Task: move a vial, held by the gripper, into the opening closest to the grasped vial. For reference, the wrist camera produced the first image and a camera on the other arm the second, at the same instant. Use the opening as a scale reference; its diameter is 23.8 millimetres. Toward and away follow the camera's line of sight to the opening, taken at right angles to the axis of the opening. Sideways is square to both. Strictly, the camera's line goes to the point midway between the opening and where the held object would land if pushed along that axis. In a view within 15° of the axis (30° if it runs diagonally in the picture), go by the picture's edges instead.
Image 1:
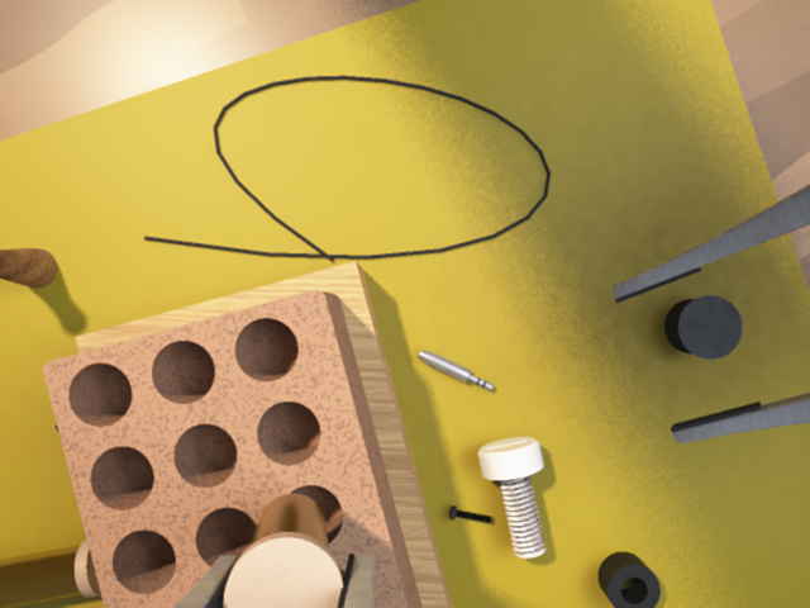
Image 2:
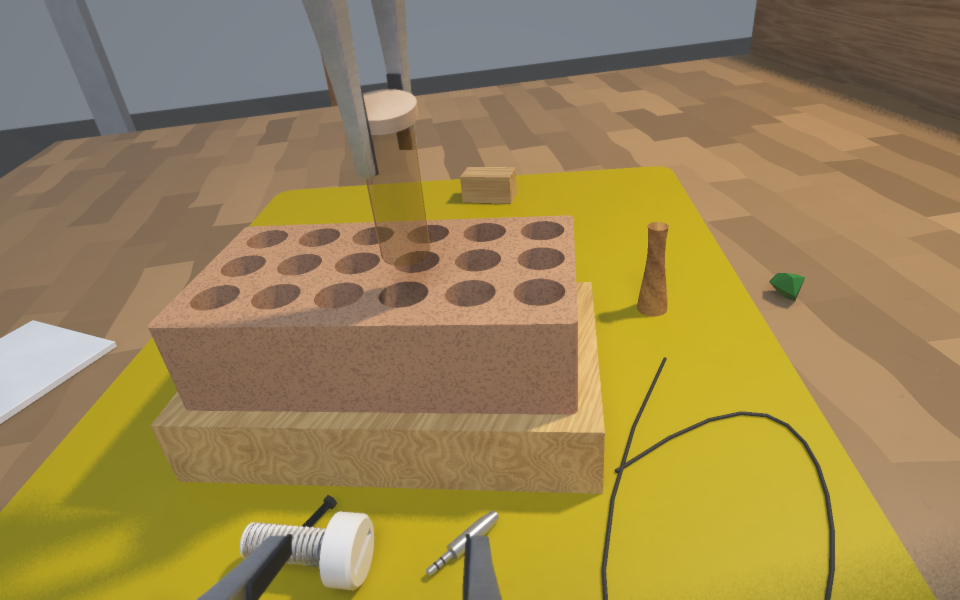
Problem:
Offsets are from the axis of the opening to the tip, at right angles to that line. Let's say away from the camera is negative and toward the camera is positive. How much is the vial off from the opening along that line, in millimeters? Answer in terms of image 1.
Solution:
+1 mm
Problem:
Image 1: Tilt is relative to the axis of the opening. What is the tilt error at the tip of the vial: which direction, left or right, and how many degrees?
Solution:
Left, 5°
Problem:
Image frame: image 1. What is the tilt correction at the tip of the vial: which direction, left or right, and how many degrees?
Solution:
Right, 5°
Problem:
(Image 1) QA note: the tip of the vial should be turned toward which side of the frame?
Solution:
Right
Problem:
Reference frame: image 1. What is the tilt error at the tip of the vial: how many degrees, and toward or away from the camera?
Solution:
9° away from the camera
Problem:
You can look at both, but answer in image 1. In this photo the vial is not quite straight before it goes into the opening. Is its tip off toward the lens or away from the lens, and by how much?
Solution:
Away from the lens, 9°
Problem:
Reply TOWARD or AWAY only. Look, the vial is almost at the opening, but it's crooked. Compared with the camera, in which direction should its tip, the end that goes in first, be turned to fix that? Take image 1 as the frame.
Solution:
TOWARD
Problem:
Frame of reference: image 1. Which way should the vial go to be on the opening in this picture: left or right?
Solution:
right
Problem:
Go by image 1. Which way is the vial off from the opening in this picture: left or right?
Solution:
left
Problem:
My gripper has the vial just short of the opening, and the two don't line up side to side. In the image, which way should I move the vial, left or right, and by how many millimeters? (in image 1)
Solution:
Right, 4 mm
